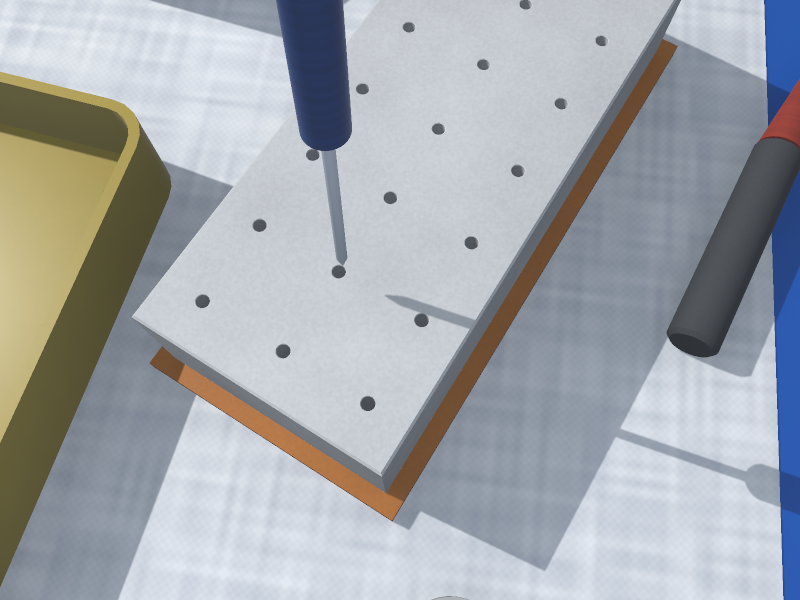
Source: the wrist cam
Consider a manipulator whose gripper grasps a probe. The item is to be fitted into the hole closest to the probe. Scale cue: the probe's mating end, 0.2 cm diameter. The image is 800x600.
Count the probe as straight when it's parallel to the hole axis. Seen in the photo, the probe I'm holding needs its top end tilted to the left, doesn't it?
Yes
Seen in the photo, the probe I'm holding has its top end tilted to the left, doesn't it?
No
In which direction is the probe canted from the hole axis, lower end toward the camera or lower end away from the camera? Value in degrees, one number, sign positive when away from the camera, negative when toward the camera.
-3.5
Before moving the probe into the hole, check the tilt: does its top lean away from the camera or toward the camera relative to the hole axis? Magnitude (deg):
Away, 3.5°
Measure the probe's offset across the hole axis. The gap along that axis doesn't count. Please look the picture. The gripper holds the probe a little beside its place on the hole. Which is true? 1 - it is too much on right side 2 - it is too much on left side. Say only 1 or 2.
1
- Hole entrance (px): [338, 271]
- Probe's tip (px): [342, 264]
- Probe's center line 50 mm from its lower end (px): [320, 83]
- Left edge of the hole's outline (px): [332, 273]
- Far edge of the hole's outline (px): [337, 265]
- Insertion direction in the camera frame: [0.01, 0.34, 0.94]
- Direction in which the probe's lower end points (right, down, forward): [-0.01, 0.40, 0.92]
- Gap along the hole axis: 7.4 mm
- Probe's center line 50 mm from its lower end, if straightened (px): [310, 106]
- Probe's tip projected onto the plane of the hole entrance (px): [345, 279]
